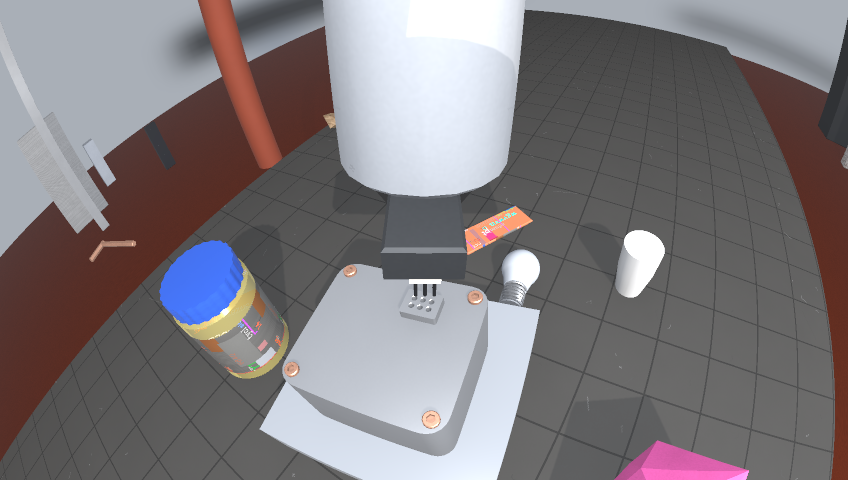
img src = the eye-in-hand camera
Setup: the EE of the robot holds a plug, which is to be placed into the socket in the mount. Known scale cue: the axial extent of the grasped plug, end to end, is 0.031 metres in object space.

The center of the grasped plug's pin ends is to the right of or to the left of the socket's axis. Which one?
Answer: Right

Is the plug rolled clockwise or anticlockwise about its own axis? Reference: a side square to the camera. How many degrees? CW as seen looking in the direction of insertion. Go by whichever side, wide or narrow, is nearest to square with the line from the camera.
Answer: 0°

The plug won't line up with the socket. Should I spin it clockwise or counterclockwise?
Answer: Spin it 21° clockwise.

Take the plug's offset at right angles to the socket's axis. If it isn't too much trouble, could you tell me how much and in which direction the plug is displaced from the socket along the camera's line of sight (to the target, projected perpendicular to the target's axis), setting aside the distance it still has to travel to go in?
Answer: 3.6 mm away from the camera

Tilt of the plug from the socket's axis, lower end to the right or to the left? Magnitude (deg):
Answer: 8° left

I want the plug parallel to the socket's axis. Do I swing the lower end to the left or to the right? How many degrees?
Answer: 8° right
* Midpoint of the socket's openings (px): (421, 303)
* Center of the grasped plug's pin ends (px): (424, 291)
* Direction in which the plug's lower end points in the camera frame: [0.00, 0.75, 0.67]
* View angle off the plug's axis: 40°
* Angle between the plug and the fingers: 0°
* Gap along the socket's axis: 2.0 mm
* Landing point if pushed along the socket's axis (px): (425, 294)
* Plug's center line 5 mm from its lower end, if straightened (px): (423, 283)
